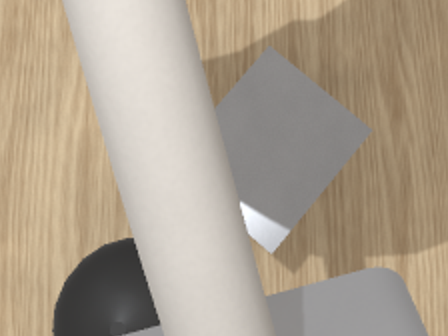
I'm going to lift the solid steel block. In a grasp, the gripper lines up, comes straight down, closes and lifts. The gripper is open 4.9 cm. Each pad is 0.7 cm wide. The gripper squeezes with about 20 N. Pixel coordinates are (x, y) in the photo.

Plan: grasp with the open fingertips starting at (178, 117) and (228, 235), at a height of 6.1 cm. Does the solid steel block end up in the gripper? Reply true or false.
false
